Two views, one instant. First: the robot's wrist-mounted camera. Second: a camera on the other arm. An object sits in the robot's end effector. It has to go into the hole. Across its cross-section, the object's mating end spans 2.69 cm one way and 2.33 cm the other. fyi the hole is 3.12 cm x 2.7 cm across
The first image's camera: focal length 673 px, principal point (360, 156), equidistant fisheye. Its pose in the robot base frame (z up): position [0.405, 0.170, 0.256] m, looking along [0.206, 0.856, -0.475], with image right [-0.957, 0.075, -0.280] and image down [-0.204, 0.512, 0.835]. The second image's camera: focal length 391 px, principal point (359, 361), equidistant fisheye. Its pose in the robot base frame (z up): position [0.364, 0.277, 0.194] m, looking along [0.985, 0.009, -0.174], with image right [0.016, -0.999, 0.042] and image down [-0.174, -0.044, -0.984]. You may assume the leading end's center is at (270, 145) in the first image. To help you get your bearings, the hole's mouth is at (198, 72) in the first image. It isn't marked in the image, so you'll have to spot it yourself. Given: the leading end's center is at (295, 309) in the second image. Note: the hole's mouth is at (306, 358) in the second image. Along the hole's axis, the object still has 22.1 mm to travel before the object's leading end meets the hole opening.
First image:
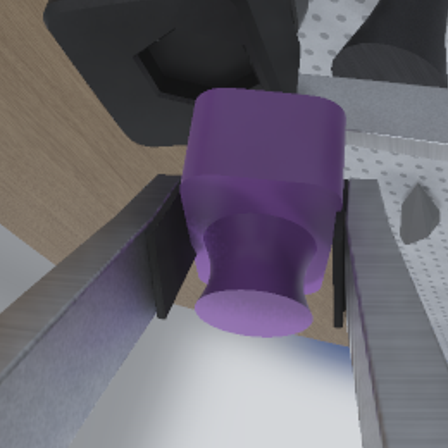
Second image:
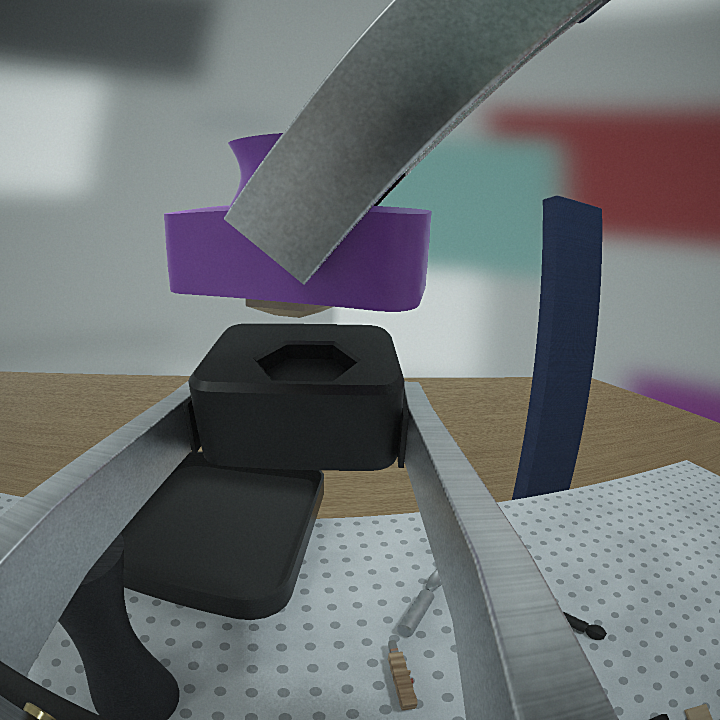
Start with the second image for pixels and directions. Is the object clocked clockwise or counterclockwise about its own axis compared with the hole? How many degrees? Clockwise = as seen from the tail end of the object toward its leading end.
16° clockwise
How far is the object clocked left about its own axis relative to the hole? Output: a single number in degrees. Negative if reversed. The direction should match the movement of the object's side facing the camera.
16
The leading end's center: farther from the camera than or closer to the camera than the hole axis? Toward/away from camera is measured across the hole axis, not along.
Closer
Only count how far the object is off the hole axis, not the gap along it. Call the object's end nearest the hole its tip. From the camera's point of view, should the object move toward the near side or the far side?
Toward the far side.
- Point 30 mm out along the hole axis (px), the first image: (177, 180)
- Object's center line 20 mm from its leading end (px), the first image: (261, 228)
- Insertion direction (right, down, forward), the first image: [0.02, -0.86, 0.51]
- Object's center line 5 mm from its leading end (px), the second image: (295, 289)
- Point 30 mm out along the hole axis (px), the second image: (305, 260)
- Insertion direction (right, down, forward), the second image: [-0.03, 0.91, 0.42]
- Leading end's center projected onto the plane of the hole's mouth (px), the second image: (298, 392)
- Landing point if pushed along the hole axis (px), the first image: (279, 66)
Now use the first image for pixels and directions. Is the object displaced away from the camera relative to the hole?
No
